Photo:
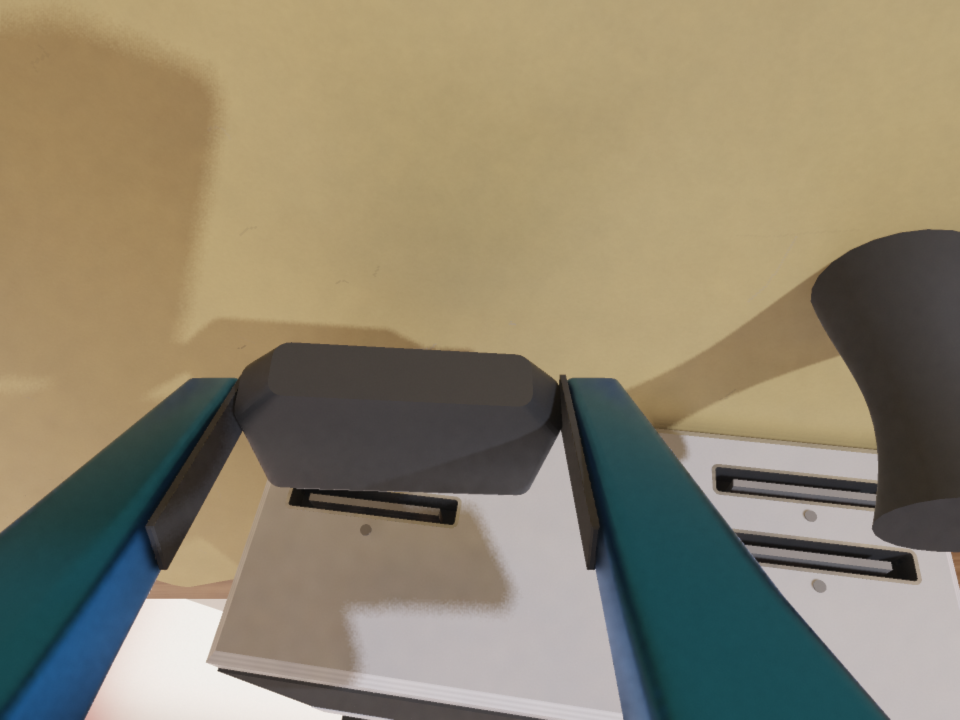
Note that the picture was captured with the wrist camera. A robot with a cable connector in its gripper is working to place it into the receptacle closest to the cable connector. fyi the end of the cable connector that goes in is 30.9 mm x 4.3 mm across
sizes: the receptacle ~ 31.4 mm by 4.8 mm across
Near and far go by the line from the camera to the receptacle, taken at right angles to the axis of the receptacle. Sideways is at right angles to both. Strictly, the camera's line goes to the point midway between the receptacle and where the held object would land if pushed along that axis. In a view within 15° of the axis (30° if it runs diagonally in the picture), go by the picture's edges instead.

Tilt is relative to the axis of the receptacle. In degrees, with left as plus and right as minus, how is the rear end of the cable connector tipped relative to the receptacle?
-7°
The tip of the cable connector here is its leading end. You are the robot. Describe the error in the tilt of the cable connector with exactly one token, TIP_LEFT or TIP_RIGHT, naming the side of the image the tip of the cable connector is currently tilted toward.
TIP_LEFT
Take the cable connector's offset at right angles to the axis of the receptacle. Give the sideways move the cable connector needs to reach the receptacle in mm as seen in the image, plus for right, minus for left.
-6 mm
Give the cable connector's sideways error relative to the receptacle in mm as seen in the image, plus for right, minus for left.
+6 mm
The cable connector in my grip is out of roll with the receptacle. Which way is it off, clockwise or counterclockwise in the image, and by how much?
Counterclockwise, by 8°.
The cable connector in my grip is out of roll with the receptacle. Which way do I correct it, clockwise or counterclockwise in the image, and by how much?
Clockwise, by 8°.
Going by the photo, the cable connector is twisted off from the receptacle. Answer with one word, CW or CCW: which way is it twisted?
CCW
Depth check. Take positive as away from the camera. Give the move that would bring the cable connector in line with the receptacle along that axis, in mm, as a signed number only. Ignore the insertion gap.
+9
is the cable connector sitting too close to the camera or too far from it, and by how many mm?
too close to the camera, 9 mm
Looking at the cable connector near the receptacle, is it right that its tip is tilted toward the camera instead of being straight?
No
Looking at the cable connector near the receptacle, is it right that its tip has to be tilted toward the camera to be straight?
Yes
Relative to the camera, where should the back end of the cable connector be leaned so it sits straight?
Away from the camera
